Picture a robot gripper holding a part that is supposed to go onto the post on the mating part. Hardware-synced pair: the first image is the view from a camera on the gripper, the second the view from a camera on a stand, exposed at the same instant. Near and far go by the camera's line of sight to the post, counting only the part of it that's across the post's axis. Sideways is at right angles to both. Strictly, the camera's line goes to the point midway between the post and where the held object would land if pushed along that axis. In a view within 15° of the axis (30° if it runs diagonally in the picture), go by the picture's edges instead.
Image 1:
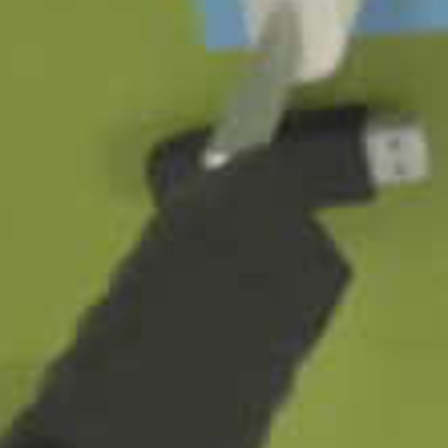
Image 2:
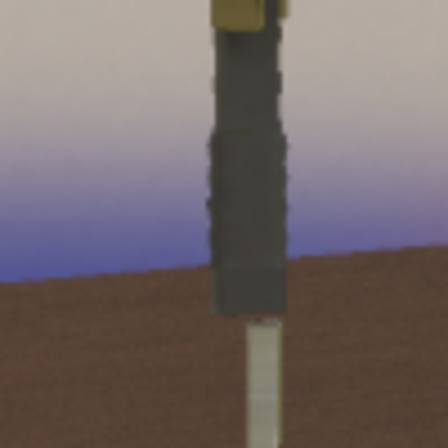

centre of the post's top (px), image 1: x=220, y=192
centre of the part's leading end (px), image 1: x=264, y=229
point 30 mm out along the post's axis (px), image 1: x=131, y=423
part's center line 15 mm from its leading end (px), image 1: x=193, y=348
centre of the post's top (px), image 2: x=265, y=321
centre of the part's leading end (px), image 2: x=248, y=314
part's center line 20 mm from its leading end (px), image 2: x=247, y=203
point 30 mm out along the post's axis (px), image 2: x=267, y=158
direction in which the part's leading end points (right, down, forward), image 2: [0.00, 1.00, -0.06]
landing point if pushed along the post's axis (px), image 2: x=248, y=323
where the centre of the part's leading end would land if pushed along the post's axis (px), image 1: x=268, y=219
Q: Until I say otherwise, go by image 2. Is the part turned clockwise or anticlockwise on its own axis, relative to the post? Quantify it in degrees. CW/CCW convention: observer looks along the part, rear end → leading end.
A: 26° anticlockwise
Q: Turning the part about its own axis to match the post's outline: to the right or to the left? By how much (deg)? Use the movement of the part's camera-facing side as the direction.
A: 26° left
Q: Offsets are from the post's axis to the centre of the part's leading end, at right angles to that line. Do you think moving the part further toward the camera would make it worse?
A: Yes
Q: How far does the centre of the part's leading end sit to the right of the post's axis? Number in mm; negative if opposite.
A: -3.1
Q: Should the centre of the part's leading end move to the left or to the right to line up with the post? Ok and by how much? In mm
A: 3.1 mm right
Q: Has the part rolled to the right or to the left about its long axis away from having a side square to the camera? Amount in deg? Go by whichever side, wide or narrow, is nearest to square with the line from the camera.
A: Hard to tell from this view: somewhere between 8° right and 40° right. A closer look or another angle would help.
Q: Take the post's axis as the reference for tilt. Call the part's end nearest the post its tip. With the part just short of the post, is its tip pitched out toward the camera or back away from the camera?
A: Out toward the camera
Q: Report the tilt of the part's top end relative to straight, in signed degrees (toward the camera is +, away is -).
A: -10°
